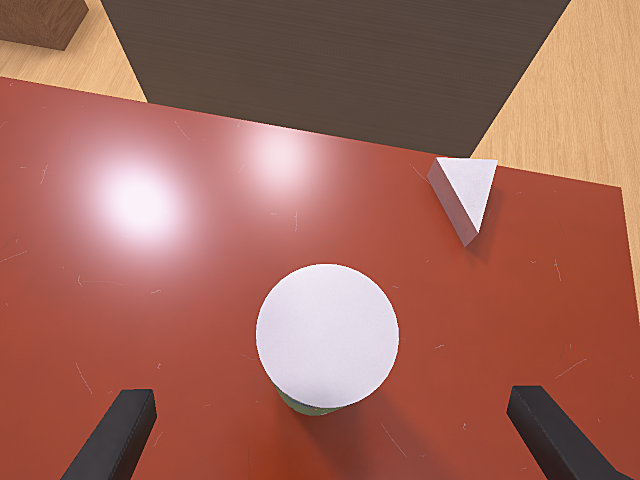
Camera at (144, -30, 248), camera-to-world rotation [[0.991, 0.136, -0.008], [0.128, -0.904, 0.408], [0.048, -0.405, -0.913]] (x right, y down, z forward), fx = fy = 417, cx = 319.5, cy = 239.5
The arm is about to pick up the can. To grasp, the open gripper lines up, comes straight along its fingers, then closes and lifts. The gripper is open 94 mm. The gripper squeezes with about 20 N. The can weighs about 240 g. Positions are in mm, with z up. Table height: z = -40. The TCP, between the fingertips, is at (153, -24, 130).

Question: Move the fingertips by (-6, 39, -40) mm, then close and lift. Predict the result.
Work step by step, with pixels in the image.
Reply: Open fingertips: (201, 299) and (441, 300)
Their height above the table: 130 mm
Way in: clear.
The fingers overlap it by 10 mm from their tips.
Width at the pads: 51 mm
Once gripped, the pads press on it about 5° from head-on.
Weight: about 240 g
Center of mass: (319, 357)
The pads can hold that.
Answer: It's held firmly, and lifts cleanly.

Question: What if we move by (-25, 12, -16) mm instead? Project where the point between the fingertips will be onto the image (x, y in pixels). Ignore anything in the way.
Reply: (257, 353)

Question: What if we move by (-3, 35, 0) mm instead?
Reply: (340, 276)

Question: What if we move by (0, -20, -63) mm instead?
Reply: (316, 464)

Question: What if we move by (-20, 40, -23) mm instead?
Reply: (288, 278)
